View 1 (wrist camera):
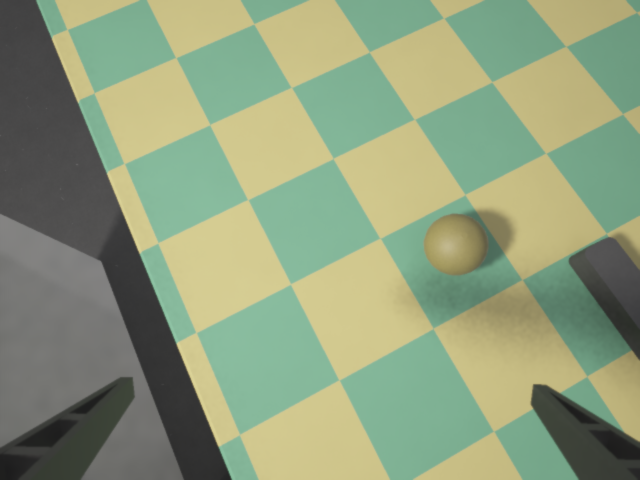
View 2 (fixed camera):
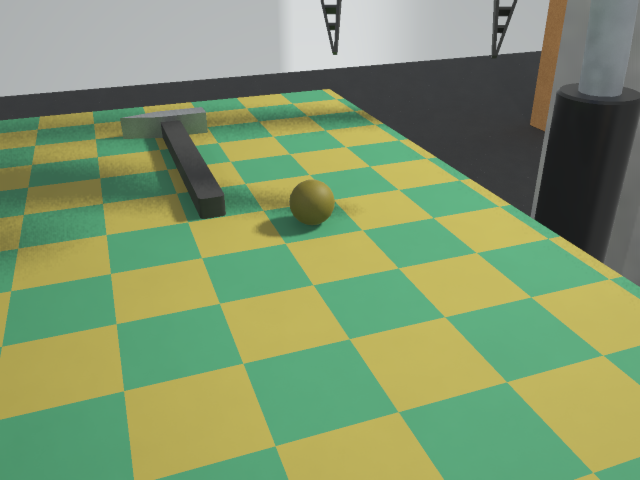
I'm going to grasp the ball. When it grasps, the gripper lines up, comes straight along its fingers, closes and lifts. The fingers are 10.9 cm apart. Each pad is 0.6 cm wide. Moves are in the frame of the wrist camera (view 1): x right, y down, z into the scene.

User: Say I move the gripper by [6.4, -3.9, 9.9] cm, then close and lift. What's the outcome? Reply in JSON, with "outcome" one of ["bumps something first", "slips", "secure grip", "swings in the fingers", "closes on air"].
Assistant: {"outcome": "secure grip"}

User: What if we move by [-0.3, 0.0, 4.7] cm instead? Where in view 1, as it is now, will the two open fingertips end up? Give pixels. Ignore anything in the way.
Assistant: [177, 345] and [462, 350]

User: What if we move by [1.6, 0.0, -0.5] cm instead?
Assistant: [184, 393] and [601, 401]
